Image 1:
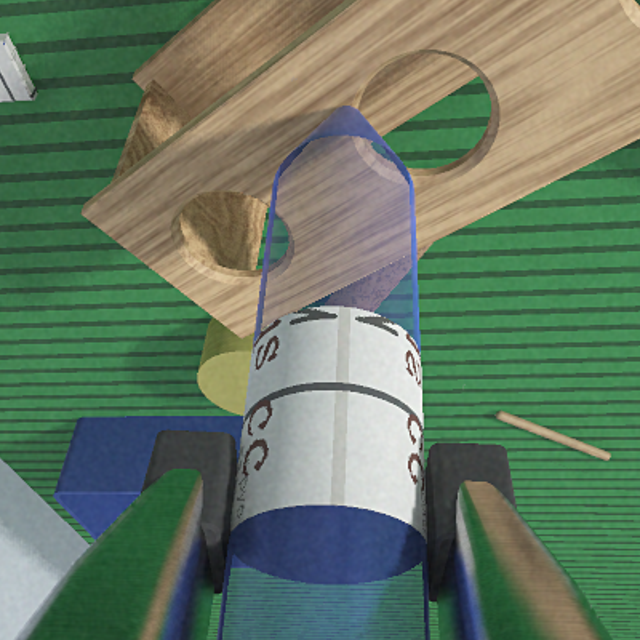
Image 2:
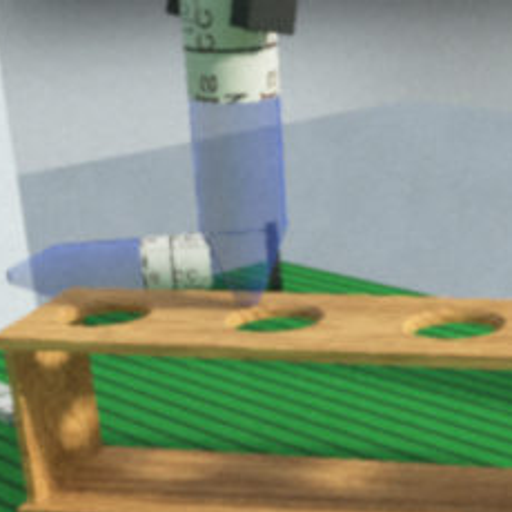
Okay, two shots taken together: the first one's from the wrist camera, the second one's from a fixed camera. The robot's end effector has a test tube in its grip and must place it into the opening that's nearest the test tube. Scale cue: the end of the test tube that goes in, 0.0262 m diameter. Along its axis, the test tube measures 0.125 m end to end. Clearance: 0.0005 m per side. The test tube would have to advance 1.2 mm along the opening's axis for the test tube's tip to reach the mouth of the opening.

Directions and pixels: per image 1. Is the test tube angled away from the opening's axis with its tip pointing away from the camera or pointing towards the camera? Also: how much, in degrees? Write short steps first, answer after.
If it were straight, the test tube would be seen about 34° from end-on
It's seen about 34° from end-on
Its rear end leans 34 - 34 = 0°
=> 0°
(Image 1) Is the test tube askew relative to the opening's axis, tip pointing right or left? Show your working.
Tip at [346, 120]
50 mm back along its center line: [338, 306]
If it were straight, that would be at [327, 306]
The difference has a component of 11.3 px right
At about 6.08 px/mm, that's 11.3 / 6.08 = 1.9 mm
Its rear end leans asin(1.9 / 50) = 2° that way, so its tip points left
=> left
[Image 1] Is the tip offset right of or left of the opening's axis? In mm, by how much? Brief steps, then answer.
Tip at [346, 120], opening at [424, 124]
Gap along the axis ≈ 1.2 mm
Pushed straight in, it lands at [347, 117]
Its miss has a component of 77.1 px left
Scale that way ≈ 4.95 px/mm
Offset = 77.1 / 4.95 = 15.6 mm
=> 15.6 mm left
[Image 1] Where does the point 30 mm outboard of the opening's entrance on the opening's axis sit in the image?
[422, 226]
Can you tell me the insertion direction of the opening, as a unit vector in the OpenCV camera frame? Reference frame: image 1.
[0.06, -0.85, 0.52]
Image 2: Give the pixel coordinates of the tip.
[248, 303]
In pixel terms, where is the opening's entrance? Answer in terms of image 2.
[274, 317]
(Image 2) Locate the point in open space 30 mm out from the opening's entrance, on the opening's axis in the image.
[266, 217]
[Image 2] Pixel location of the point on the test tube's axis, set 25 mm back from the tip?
[242, 222]
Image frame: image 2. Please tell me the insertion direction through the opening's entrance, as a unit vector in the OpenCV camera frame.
[0.04, 0.90, 0.42]
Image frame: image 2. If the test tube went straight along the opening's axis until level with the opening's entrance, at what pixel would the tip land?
[248, 307]
